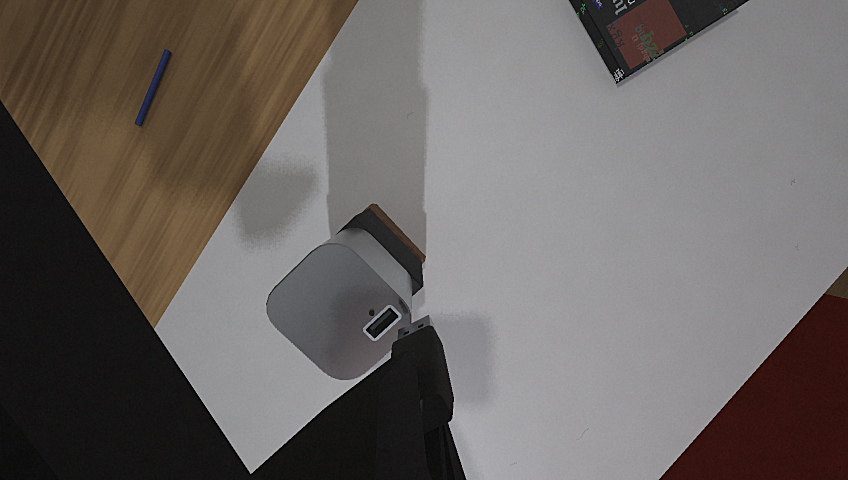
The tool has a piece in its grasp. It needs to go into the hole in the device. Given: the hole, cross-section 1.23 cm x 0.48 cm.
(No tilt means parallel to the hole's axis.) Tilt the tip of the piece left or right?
Right

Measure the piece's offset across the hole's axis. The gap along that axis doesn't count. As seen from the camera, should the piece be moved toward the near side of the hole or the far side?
far

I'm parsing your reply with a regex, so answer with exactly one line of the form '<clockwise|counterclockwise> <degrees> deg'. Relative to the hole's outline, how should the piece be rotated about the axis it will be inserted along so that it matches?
counterclockwise 17 deg

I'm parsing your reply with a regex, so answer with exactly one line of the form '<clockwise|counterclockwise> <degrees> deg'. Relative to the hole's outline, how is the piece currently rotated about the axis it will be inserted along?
clockwise 17 deg

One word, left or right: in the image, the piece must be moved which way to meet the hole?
left

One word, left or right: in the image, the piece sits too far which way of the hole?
right

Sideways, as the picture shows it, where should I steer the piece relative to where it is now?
Further left
